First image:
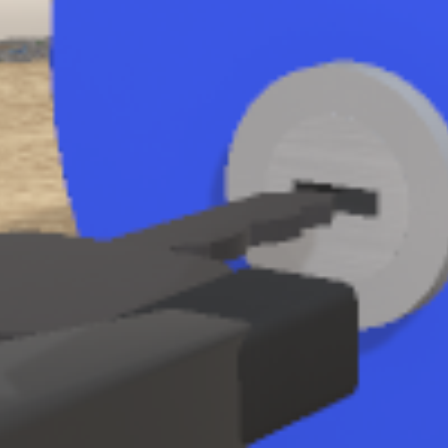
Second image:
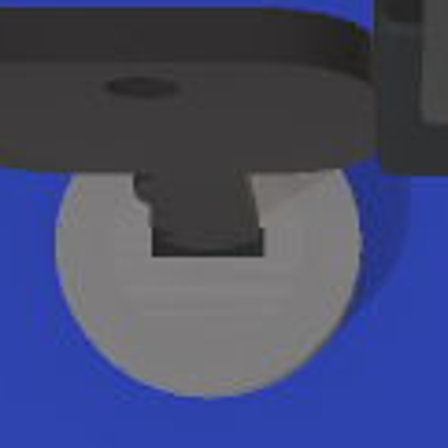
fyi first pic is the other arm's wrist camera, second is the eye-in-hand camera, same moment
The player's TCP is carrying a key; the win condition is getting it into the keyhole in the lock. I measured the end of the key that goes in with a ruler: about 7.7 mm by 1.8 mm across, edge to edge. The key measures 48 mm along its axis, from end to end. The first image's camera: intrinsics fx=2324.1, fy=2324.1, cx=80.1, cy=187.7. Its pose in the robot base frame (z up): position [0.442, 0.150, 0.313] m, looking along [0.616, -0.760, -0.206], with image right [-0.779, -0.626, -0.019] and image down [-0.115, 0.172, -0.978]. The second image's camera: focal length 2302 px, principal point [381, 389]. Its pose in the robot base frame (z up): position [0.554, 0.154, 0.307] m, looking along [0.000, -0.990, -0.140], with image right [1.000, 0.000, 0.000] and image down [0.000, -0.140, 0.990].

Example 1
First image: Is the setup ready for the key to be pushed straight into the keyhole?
Yes. It's lined up and straight, so slide it straight in.
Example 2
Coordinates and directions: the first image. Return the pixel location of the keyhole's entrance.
[335, 198]
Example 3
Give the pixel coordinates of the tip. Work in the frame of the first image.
[321, 203]
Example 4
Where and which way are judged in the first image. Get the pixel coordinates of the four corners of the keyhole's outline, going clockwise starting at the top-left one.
[294, 179], [378, 191], [378, 218], [294, 206]
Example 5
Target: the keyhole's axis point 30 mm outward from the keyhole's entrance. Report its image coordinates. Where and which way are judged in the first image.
[105, 273]
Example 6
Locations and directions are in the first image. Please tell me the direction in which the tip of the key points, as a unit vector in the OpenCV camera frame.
[0.63, -0.17, 0.76]
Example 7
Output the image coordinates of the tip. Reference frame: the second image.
[206, 236]
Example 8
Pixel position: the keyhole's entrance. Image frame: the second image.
[208, 242]
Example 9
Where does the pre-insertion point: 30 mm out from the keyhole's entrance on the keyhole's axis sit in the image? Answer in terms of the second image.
[169, 137]
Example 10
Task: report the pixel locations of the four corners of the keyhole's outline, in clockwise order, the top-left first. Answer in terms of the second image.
[151, 227], [265, 227], [264, 257], [150, 257]
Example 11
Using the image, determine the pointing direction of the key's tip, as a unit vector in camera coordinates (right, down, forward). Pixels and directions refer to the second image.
[0.00, 0.14, 0.99]
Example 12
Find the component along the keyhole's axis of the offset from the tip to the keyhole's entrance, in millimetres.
2.1 mm
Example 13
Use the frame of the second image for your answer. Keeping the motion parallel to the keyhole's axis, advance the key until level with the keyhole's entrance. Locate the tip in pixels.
[208, 242]
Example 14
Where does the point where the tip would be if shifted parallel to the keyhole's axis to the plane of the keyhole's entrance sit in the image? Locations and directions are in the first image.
[335, 198]
